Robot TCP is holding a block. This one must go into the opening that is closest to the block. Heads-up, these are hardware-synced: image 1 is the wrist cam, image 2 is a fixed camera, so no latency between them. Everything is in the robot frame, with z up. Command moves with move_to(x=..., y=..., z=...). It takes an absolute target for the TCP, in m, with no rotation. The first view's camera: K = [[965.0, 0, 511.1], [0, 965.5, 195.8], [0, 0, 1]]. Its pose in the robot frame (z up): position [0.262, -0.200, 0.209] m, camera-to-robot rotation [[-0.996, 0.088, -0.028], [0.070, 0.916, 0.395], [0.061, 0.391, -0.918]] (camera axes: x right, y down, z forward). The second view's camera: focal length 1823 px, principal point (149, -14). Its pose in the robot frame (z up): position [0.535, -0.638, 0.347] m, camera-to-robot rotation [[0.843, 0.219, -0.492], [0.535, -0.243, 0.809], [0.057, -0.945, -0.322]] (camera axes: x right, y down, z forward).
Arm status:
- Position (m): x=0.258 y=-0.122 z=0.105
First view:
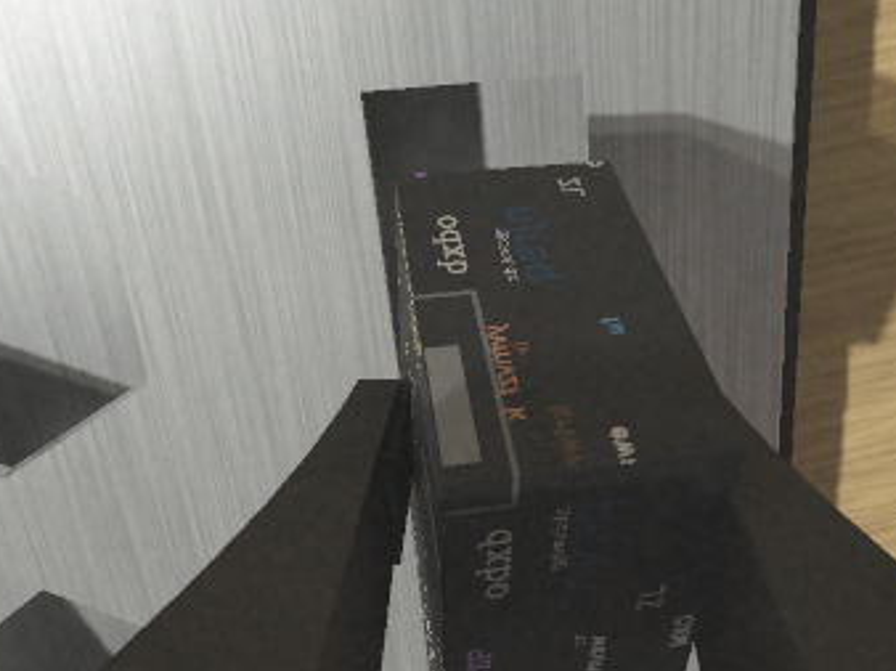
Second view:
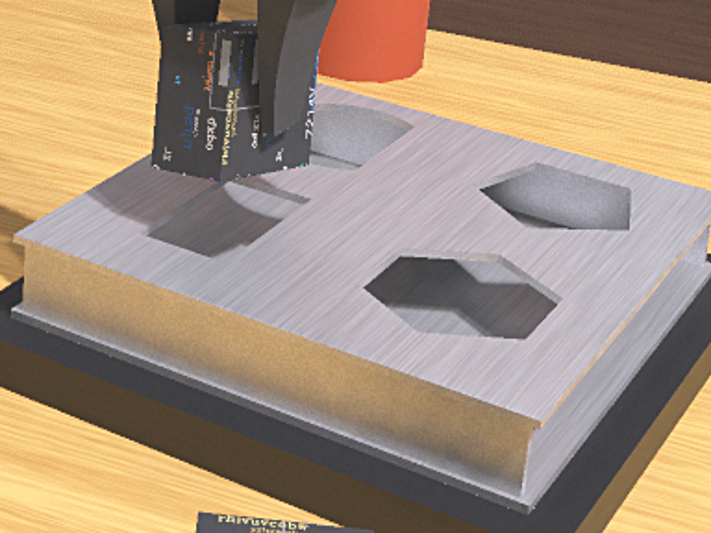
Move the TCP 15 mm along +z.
move_to(x=0.258, y=-0.122, z=0.120)
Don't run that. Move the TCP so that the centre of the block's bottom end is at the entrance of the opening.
move_to(x=0.258, y=-0.123, z=0.087)
